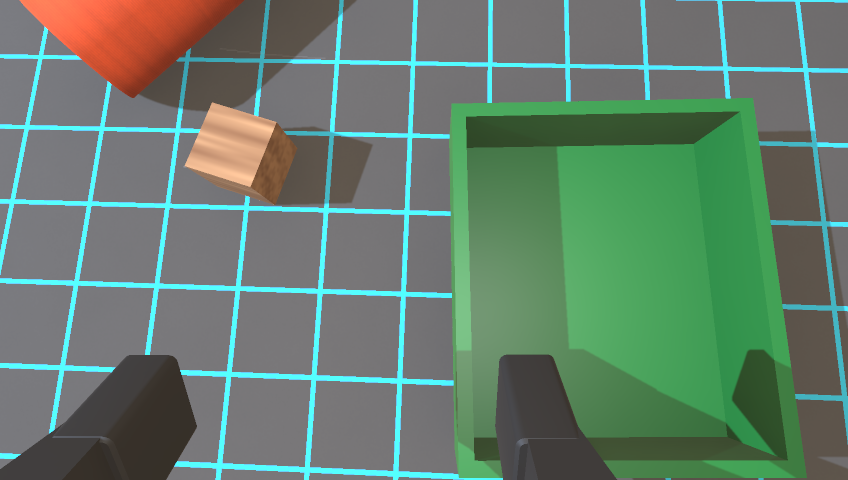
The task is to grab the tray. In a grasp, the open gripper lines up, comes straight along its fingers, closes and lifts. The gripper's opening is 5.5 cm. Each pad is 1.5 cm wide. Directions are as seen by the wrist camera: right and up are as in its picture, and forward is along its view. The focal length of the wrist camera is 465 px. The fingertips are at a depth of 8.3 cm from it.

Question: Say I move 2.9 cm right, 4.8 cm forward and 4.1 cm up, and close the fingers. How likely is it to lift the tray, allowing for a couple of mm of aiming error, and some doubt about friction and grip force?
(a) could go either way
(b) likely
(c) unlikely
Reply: b
